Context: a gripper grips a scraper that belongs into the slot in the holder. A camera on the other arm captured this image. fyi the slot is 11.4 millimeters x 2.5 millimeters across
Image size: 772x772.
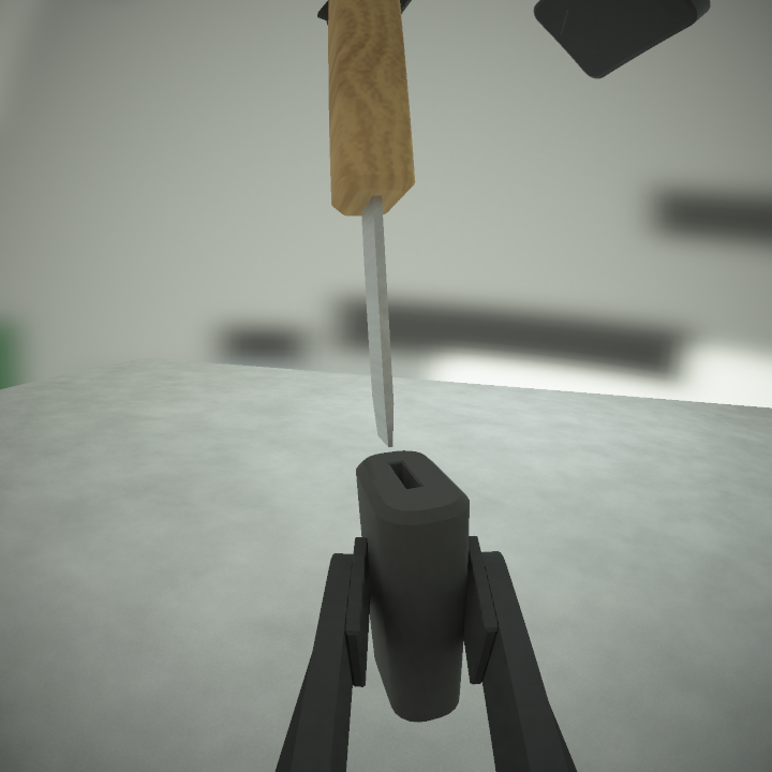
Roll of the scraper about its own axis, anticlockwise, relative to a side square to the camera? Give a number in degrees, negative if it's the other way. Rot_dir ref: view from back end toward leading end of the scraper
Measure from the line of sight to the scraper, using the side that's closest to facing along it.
13

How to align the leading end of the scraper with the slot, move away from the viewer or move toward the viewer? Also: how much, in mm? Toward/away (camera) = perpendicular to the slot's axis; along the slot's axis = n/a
7.9 mm toward

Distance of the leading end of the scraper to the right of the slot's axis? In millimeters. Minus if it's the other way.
-3.2

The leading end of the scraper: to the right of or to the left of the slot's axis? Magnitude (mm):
3.2 mm left

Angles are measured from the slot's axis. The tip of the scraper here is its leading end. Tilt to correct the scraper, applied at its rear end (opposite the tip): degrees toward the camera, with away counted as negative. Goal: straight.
3°

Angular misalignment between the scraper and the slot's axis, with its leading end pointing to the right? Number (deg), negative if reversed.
1
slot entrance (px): x=404, y=473
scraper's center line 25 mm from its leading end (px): x=376, y=306
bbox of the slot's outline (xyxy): [389, 461, 421, 488]
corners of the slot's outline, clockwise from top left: x=389, y=463, x=402, y=461, x=421, y=485, x=406, y=488
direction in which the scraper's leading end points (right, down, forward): [0.06, 0.99, 0.13]
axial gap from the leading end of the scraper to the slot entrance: 3.4 mm
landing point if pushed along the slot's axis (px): x=385, y=458
